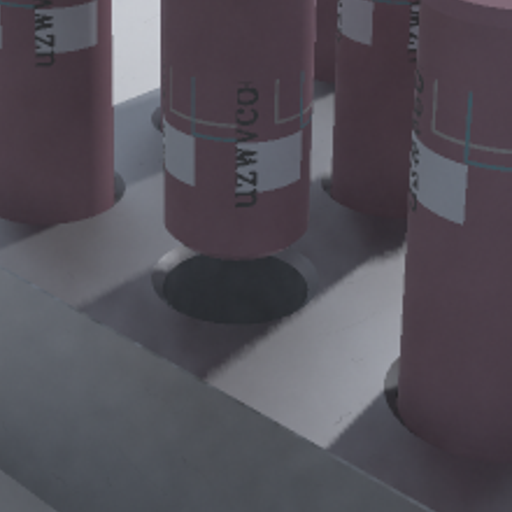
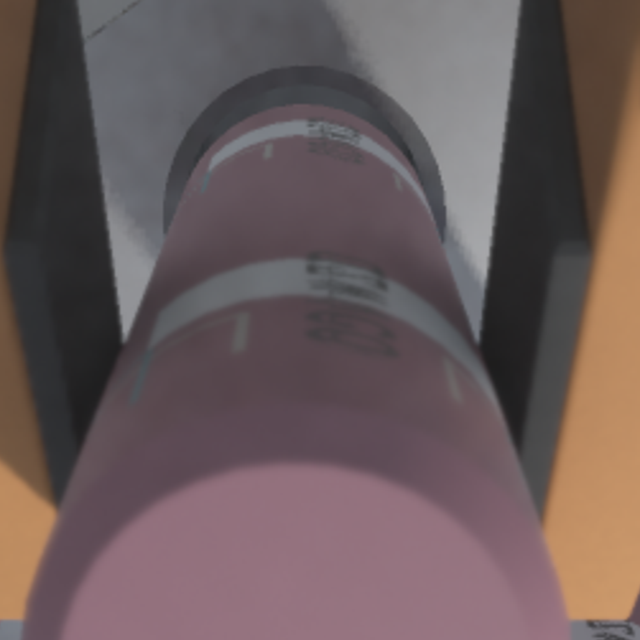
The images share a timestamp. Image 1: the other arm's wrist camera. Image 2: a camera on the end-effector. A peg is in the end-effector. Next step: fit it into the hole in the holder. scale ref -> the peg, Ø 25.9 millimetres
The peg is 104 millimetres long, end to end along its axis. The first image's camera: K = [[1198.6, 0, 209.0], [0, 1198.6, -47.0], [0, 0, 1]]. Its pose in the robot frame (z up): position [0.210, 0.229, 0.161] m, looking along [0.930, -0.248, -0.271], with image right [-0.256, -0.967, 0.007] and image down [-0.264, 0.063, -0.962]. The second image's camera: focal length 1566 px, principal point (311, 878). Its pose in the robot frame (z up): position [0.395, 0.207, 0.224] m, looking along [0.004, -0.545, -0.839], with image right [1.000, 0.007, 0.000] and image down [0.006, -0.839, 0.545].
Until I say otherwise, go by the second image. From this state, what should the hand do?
It's lined up and straight, so slide it straight in.
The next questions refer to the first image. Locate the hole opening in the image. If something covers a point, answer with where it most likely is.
(235, 277)
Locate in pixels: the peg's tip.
(236, 228)
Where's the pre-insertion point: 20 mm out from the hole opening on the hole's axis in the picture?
(236, 176)
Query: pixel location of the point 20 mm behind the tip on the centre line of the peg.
(237, 125)
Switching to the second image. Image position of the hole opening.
(304, 223)
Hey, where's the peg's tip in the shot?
(304, 242)
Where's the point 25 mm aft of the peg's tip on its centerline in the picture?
(303, 299)
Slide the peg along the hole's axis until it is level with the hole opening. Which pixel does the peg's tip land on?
(304, 223)
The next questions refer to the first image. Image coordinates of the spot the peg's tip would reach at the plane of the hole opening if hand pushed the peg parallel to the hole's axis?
(235, 277)
